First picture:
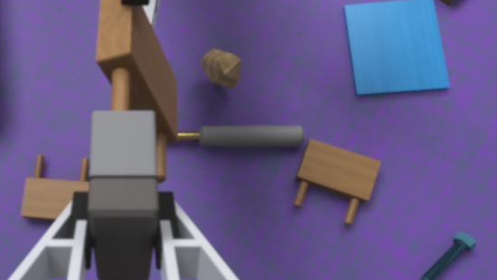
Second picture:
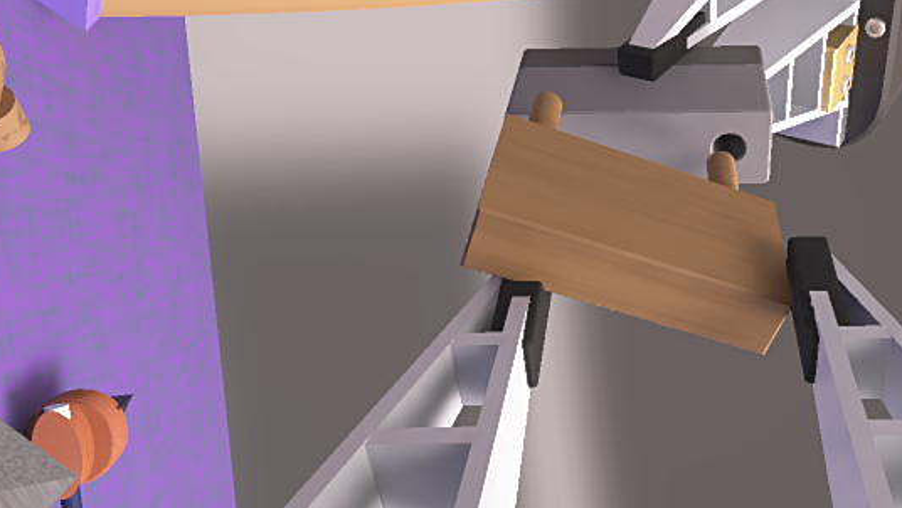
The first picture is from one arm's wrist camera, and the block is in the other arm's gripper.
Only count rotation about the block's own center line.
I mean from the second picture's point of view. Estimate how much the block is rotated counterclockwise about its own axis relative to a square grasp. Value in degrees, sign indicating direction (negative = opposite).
-22.0
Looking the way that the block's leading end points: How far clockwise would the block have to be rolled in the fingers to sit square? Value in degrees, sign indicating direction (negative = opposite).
-22.0
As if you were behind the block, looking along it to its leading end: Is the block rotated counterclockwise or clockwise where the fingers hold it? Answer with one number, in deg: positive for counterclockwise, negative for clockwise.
-22.0
